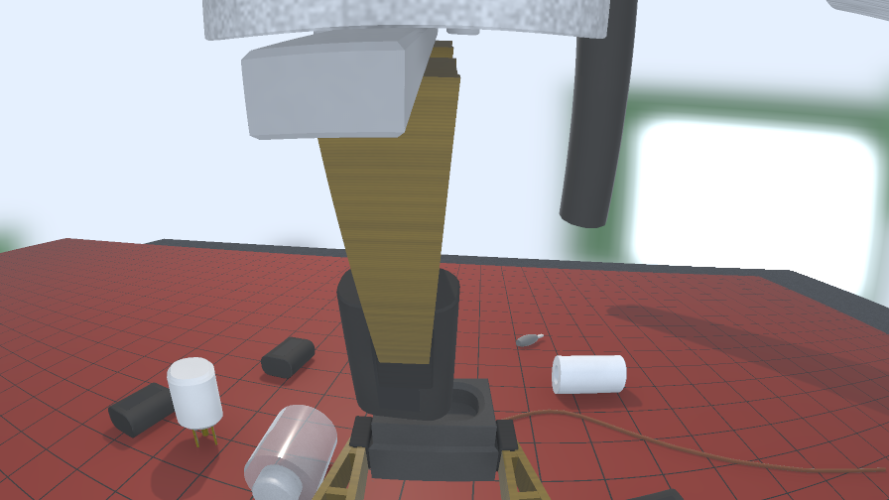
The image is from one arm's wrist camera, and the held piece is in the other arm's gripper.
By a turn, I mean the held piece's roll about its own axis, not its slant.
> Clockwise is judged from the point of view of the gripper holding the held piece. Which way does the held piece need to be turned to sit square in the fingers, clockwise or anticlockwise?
Anticlockwise
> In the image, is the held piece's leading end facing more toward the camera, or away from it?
Away
